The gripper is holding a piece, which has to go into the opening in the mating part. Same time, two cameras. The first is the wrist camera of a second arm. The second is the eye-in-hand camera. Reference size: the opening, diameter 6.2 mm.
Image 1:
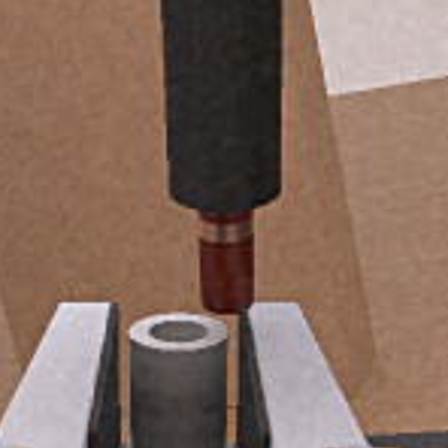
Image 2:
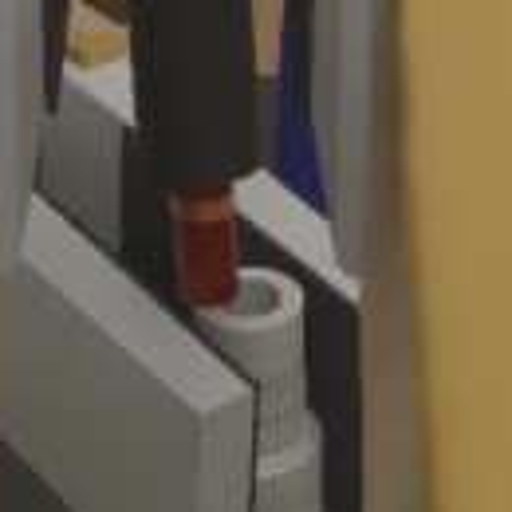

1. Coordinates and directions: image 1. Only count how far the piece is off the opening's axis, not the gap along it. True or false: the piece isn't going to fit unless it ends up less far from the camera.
True

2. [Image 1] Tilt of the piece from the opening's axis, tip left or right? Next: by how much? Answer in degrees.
right, 2°

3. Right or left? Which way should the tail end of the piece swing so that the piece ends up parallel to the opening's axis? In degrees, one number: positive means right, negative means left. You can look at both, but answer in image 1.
+2

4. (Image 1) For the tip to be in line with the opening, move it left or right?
left

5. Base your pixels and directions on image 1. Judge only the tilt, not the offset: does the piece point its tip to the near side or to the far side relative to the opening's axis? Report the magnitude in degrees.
far side, 7°
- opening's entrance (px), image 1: (178, 331)
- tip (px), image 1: (227, 303)
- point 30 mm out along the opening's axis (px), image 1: (178, 22)
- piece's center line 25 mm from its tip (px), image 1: (222, 55)
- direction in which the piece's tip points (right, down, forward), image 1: [0.04, 0.85, 0.53]
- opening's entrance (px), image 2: (248, 297)
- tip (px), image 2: (209, 294)
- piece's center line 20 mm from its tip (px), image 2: (194, 75)
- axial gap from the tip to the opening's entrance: 2.7 mm
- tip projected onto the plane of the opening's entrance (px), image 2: (210, 321)
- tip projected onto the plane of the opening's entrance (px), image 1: (227, 328)
